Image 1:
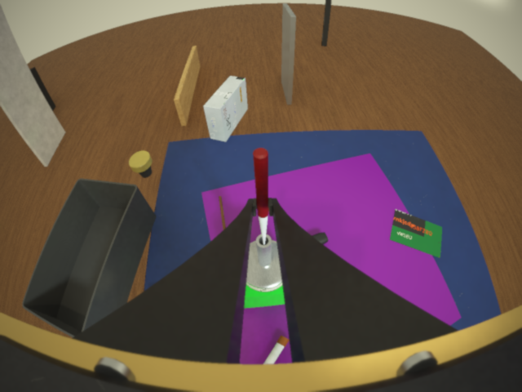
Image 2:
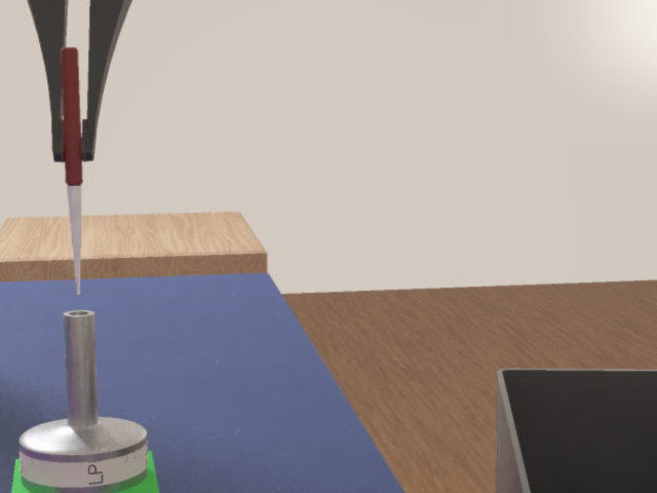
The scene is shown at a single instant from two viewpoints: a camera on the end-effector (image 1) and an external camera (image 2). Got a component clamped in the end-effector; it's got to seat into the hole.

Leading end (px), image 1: (264, 243)
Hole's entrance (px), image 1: (263, 240)
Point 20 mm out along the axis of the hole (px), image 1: (263, 228)
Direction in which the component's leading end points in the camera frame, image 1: [0.03, 0.57, 0.82]
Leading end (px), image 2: (78, 294)
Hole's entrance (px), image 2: (78, 313)
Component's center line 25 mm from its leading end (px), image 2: (76, 231)
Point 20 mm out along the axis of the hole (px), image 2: (76, 263)
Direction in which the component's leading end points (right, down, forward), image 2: [0.01, 0.99, 0.16]
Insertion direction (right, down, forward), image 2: [0.01, 0.99, 0.16]
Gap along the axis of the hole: 6.6 mm
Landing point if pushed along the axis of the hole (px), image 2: (78, 310)
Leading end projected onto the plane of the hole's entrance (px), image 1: (264, 247)
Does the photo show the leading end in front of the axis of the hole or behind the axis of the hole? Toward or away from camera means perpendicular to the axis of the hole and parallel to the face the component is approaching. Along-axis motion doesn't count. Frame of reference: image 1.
In front
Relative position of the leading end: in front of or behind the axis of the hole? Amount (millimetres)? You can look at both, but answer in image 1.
5.7 mm in front
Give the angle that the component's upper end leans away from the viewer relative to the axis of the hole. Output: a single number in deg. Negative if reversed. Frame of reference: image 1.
0
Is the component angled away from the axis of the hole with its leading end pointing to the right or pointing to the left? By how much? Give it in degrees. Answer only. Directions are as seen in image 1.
0°
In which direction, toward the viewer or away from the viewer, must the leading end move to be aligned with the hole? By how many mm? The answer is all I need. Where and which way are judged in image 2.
5.7 mm toward
